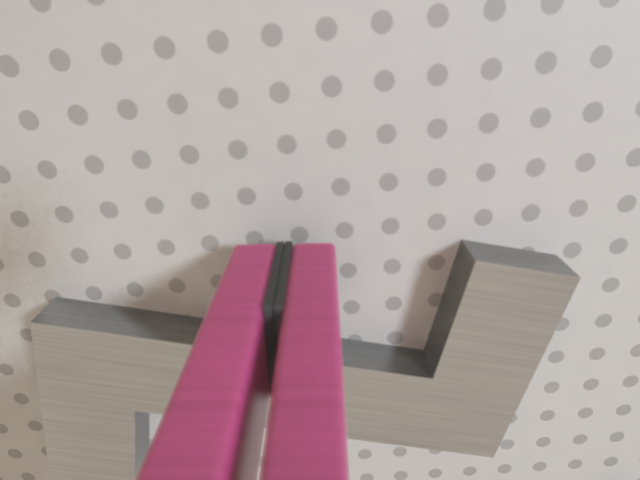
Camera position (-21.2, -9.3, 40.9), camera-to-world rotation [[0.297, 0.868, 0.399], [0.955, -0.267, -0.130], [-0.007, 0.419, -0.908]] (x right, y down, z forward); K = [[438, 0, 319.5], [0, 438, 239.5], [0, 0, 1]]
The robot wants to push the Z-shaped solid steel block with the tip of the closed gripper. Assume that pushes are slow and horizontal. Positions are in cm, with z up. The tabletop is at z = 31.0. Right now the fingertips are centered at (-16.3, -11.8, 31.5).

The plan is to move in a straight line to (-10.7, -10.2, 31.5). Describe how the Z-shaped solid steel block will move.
It slides, and turns clockwise by about 20° (seen from above).

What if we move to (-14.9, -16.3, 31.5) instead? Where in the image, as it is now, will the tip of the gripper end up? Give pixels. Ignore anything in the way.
(148, 365)
